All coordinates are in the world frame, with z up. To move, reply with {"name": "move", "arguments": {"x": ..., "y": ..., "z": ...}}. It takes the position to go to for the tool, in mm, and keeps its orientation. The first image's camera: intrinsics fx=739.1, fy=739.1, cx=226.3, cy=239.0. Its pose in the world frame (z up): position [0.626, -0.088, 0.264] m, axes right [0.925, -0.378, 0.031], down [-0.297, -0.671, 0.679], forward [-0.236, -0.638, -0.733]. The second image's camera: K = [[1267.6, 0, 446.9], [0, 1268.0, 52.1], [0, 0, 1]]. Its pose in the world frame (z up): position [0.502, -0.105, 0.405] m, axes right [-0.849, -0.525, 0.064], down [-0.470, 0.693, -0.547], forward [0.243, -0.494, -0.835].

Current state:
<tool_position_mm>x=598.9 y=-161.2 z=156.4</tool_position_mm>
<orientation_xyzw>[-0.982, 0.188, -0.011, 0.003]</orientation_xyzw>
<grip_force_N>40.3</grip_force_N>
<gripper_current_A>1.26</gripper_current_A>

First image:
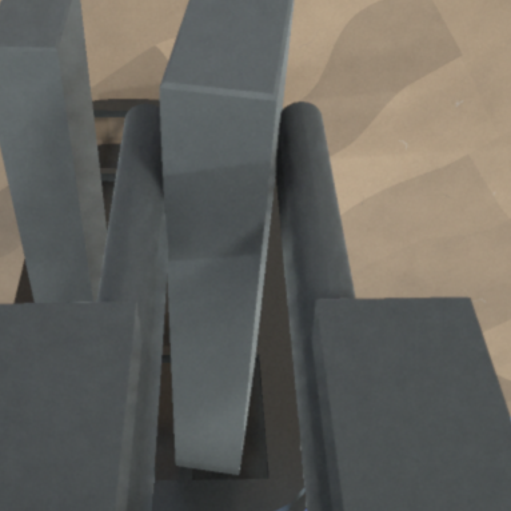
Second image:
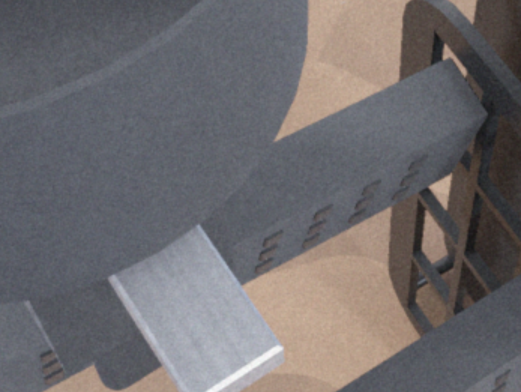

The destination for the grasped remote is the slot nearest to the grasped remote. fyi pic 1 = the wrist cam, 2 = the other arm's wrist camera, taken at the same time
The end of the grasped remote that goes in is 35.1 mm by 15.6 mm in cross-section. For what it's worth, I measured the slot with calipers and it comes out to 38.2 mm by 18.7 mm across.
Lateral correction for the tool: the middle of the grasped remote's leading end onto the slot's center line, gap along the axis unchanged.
{"name": "move", "arguments": {"x": 601.4, "y": -162.3, "z": 156.6}}
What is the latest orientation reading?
[-0.982, 0.188, -0.011, 0.003]
